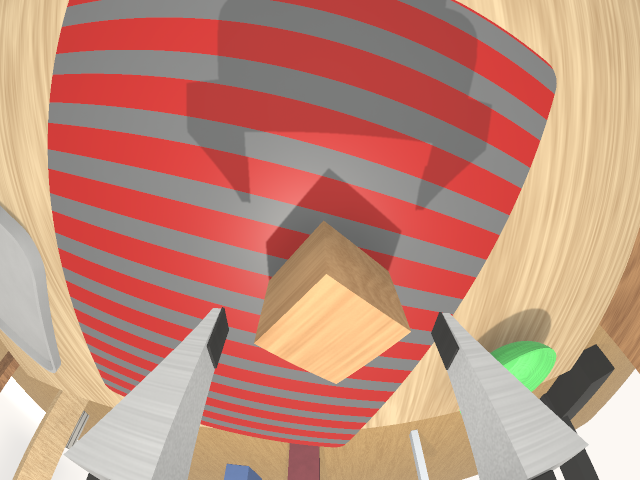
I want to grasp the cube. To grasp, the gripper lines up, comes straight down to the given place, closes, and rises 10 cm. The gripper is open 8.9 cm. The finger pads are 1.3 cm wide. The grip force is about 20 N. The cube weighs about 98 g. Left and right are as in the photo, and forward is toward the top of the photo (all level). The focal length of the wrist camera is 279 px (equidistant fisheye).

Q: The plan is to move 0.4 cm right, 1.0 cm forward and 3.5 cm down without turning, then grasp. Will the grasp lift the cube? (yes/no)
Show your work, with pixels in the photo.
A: Open fingertips: [248, 256] and [422, 262]
Their height above the table: 2.9 cm
Way in: clear.
The fingers overlap it by 2.6 cm from their tips.
They meet a corner or a slope.
That's too steep for friction to hold.
Answer: no

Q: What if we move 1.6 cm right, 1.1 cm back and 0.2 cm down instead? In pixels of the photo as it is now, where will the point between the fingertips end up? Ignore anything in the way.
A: [368, 337]

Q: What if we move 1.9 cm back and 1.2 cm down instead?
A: [331, 335]

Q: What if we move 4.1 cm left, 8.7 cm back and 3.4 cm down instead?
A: [269, 376]

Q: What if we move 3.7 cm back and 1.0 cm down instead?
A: [330, 361]
